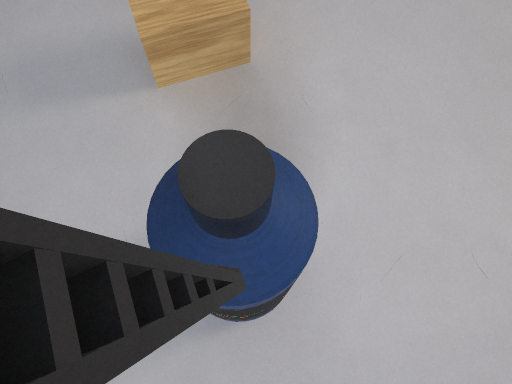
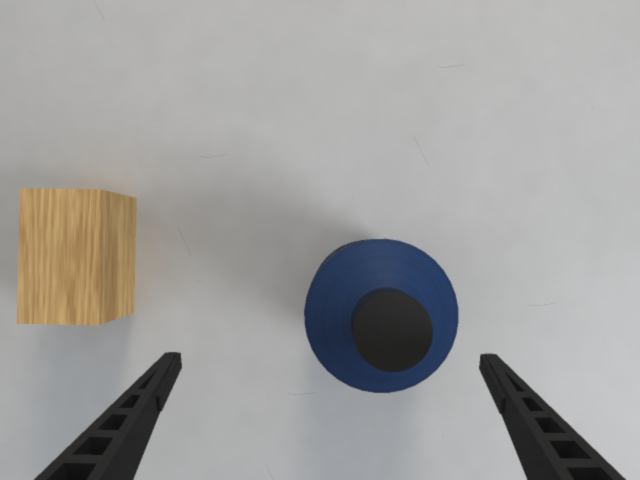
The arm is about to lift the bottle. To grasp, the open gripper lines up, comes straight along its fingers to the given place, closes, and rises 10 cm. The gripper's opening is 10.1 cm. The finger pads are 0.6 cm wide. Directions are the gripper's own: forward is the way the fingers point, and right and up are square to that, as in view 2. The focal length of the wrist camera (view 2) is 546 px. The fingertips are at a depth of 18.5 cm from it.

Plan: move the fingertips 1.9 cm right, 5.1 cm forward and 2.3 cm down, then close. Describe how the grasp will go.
It's held firmly, and lifts cleanly.
